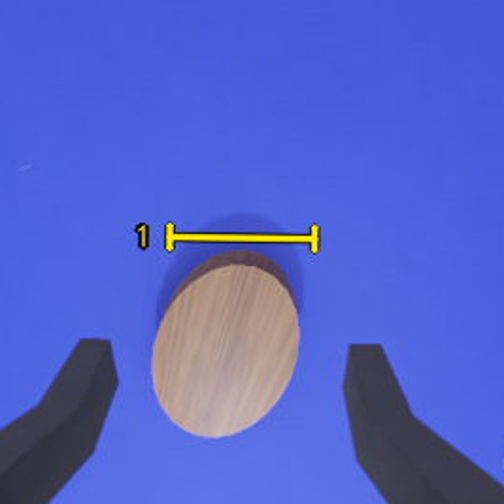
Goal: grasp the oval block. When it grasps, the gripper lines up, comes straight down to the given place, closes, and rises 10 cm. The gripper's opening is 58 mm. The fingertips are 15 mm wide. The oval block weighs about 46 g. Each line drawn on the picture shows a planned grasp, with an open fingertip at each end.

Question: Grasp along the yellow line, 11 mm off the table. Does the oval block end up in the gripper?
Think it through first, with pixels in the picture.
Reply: Open fingertips: [169, 237] and [314, 239]
Way in: clear.
Between the pads: nothing. They close 3 mm to the side of it.
Answer: No
